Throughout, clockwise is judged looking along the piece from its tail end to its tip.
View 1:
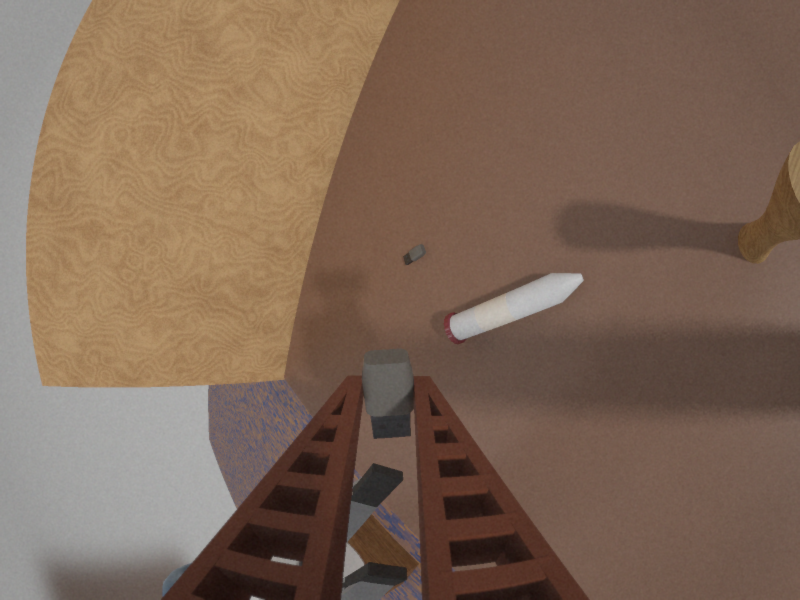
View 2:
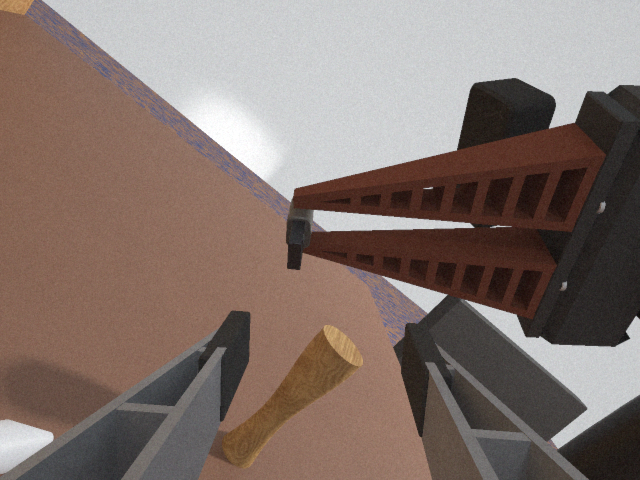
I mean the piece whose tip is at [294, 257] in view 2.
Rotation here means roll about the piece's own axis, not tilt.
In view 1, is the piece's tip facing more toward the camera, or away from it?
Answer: Away

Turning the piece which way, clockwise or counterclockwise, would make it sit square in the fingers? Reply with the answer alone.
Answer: Clockwise
